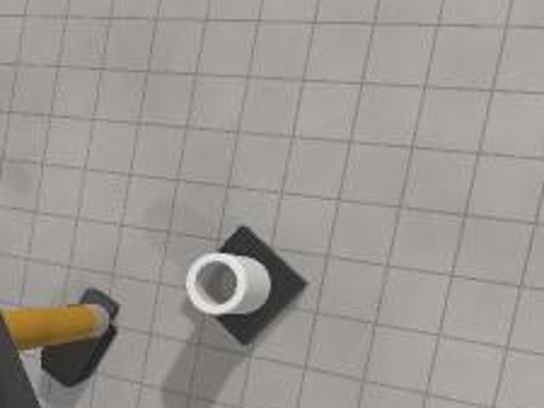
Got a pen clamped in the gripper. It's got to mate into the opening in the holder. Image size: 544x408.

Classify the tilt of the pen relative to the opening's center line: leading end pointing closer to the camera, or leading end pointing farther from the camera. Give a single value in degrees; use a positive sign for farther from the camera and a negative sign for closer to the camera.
9
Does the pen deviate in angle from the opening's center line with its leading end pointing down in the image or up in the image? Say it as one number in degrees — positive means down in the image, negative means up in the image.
-1
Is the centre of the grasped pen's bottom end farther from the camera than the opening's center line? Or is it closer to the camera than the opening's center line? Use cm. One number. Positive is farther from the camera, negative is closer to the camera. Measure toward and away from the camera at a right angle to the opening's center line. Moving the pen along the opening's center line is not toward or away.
1.9
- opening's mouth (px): (215, 283)
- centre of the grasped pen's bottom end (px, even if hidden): (94, 320)
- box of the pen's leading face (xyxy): [83, 308, 106, 332]
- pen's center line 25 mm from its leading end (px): (64, 324)
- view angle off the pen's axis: 17°
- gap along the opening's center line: 4.5 cm
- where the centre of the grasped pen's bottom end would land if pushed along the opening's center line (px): (157, 317)
